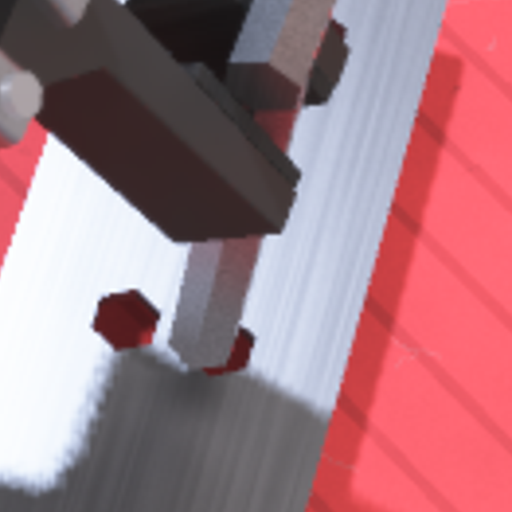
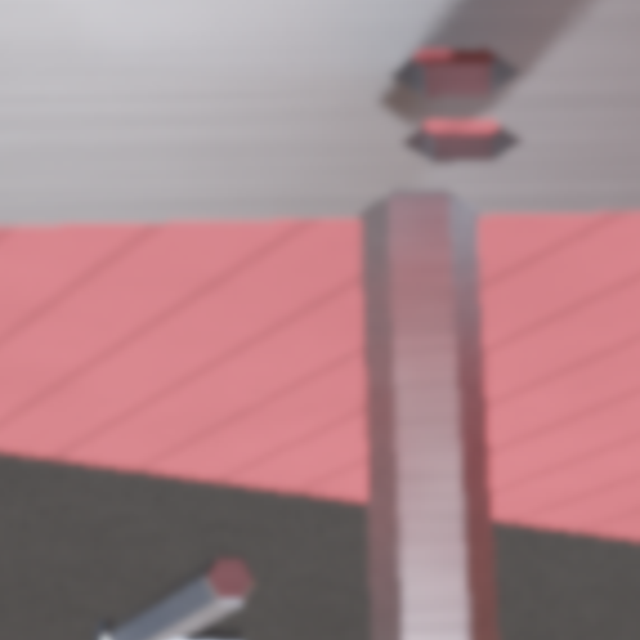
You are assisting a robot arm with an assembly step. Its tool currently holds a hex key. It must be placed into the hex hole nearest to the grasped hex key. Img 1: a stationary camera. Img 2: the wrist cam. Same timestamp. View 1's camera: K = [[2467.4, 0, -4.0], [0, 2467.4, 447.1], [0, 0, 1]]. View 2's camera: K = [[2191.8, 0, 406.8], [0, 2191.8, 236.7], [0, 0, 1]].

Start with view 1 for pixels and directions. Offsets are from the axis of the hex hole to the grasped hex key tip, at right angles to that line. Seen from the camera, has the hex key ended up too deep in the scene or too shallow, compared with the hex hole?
Too shallow

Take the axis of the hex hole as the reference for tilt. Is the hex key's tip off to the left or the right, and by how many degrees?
The left, 3.0°

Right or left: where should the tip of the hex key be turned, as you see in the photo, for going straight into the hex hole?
right

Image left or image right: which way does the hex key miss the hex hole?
Image left
